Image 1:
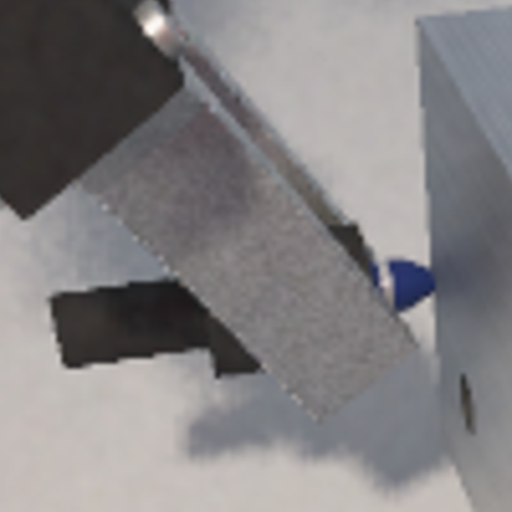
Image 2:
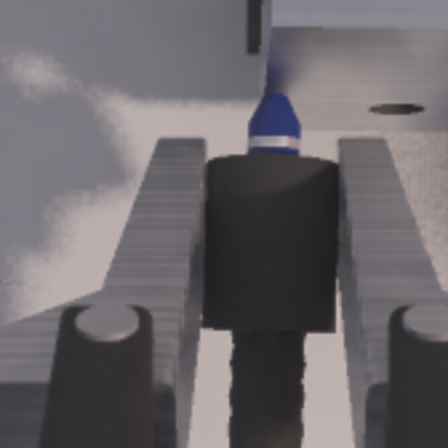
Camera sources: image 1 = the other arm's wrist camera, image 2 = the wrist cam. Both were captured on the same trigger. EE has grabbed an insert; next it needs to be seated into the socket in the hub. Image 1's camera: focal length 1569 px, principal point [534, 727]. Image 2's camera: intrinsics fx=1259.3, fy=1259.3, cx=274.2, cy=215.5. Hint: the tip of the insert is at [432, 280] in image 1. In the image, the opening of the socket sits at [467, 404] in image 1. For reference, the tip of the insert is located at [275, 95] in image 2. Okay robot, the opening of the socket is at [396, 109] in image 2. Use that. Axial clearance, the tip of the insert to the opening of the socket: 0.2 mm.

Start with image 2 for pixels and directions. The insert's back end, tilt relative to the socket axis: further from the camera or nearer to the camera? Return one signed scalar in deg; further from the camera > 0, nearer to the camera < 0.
-0.1
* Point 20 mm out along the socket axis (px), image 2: [397, 290]
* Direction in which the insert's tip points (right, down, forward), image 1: [0.97, -0.18, 0.17]
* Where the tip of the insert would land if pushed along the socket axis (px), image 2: [275, 94]
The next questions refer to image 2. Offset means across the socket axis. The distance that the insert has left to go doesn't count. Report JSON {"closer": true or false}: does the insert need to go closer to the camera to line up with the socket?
{"closer": false}
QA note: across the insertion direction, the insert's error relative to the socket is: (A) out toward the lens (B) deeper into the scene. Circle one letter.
A
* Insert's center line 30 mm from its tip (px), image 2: [267, 385]
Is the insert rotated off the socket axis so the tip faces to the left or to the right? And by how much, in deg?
Right, 1.0 degrees
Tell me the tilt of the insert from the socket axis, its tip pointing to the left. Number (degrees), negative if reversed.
-1.0
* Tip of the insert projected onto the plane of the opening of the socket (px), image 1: [433, 280]
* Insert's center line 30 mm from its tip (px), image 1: [149, 319]
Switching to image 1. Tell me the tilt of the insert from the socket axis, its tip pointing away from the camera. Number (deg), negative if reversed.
-0.9
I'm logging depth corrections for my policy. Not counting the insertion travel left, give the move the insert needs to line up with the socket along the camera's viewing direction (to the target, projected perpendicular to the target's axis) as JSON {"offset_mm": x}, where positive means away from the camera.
{"offset_mm": -8}
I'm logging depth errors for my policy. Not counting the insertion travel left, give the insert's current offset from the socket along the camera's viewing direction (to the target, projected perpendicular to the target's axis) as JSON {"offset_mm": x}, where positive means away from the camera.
{"offset_mm": 8}
